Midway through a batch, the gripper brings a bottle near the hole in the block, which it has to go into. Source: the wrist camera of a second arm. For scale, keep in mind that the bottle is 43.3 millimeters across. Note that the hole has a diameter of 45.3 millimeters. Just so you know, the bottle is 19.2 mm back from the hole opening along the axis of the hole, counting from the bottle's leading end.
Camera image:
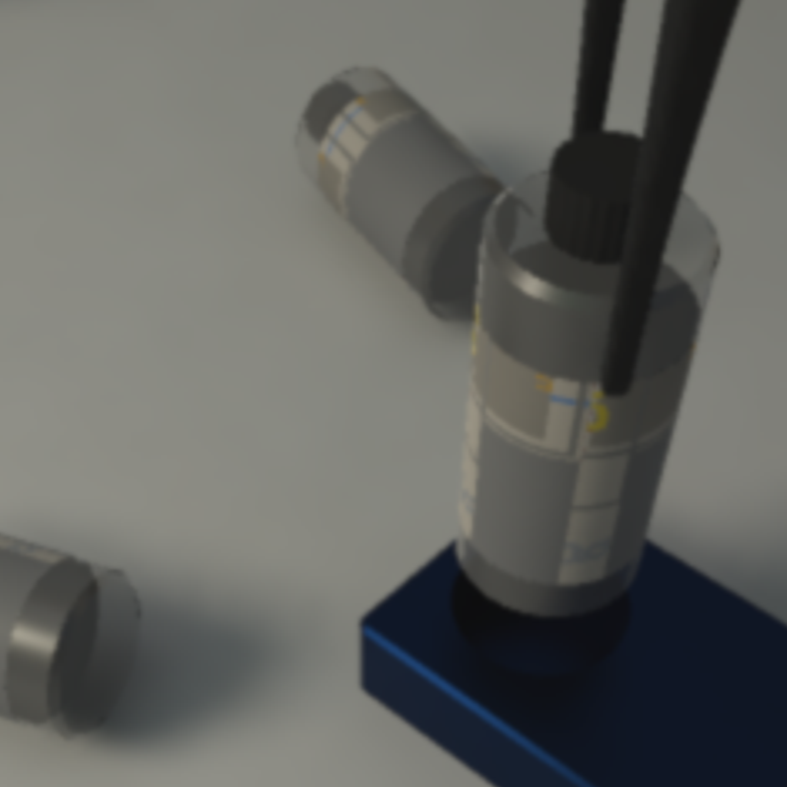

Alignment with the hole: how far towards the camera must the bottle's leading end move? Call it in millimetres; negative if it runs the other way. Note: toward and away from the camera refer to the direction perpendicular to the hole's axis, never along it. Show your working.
Leading end at (547, 551), hole at (540, 603)
Gap along the axis ≈ 19.2 mm
Pushed straight in, it lands at (538, 604)
Its miss has a component of 1.3 px closer to the camera
Scale that way ≈ 3.04 px/mm
Offset = 1.3 / 3.04 = 0.4 mm
Final answer: -0.4
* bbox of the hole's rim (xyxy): [450, 536, 631, 674]
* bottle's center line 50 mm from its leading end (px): (575, 384)
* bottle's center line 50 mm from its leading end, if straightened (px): (575, 382)
